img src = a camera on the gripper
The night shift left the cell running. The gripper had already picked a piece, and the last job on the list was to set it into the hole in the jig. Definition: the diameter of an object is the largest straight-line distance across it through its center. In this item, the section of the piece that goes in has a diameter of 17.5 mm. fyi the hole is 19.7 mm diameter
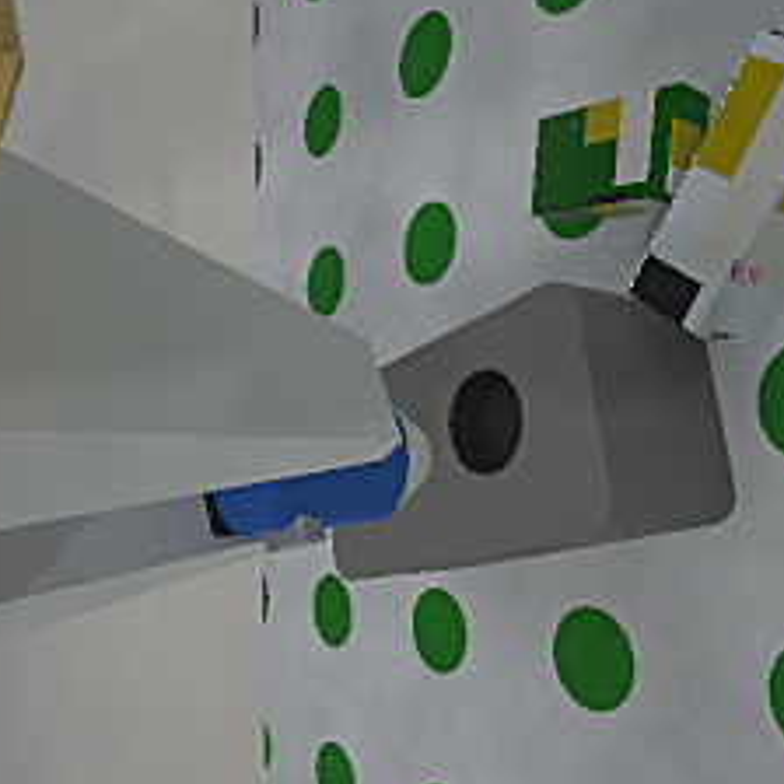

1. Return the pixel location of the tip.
[412, 457]
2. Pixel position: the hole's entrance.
[483, 422]
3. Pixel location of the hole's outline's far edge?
[450, 422]
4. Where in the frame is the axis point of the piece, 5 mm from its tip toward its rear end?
[389, 457]
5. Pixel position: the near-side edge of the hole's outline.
[520, 422]
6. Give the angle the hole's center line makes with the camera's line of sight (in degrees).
47
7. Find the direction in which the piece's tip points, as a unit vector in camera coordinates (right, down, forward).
[0.75, -0.02, 0.66]
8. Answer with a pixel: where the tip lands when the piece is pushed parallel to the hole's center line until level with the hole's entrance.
[491, 457]
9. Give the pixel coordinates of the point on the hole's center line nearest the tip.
[404, 419]
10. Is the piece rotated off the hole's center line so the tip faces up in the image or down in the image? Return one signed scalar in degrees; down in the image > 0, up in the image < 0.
-1
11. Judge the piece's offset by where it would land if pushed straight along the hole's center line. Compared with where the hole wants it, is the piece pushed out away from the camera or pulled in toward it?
Pulled in
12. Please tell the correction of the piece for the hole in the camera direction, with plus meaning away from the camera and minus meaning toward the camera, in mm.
+2.4 mm
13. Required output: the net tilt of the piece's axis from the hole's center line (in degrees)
2
